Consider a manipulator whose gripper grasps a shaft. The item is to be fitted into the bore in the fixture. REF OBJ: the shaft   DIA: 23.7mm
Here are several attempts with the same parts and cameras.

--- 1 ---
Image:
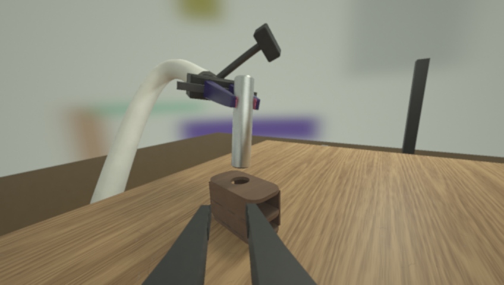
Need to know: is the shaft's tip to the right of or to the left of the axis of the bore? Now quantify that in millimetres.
1.7 mm right
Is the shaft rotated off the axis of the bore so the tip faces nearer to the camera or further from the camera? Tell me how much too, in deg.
7 degrees nearer
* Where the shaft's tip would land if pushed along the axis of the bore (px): (241,180)
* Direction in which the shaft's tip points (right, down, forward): [-0.05, 0.99, 0.10]
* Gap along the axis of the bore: 18.3 mm

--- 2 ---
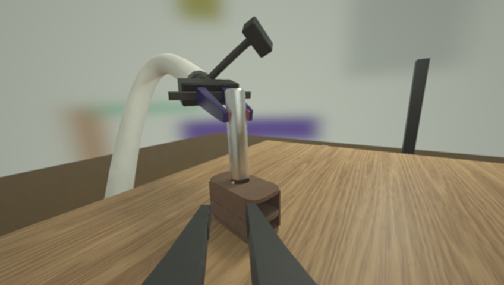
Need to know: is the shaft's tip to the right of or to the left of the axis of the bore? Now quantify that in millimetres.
0.2 mm right
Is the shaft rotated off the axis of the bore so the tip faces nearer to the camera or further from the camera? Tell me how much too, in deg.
3 degrees nearer
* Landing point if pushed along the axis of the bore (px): (240,180)
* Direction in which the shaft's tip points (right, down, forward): [0.04, 0.98, 0.17]
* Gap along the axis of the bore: 3.3 mm

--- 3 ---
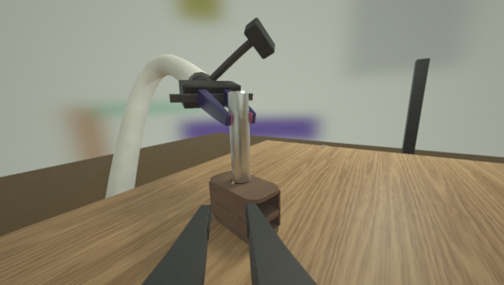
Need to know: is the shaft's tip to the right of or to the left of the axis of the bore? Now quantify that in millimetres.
2.1 mm right
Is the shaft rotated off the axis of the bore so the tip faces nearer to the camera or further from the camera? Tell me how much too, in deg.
0 degrees
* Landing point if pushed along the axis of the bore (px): (241,180)
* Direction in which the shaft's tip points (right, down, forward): [0.03, 0.97, 0.22]
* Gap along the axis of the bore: 0.2 mm

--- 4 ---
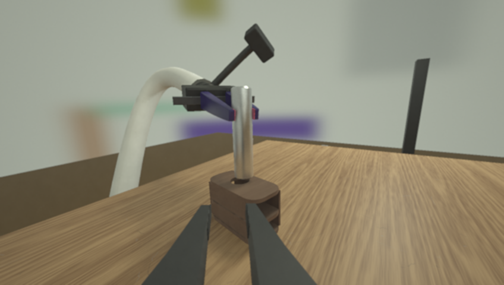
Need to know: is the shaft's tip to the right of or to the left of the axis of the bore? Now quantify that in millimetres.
5.3 mm right
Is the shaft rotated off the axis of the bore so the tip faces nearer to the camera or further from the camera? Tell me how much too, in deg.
1 degree nearer
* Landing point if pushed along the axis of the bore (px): (244,180)
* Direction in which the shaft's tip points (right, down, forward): [0.02, 0.98, 0.20]
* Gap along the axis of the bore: 5.2 mm

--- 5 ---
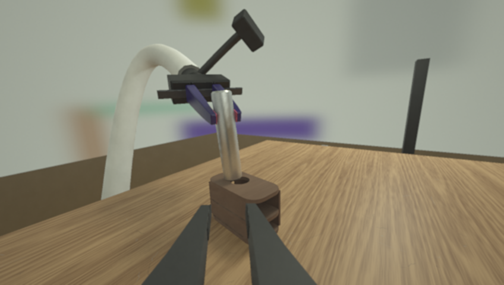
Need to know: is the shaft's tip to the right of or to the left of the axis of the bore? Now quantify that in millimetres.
8.5 mm left
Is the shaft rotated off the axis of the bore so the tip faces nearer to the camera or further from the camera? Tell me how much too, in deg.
0 degrees
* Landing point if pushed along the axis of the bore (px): (233,179)
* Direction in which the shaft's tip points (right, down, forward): [0.10, 0.97, 0.23]
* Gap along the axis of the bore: 1.9 mm
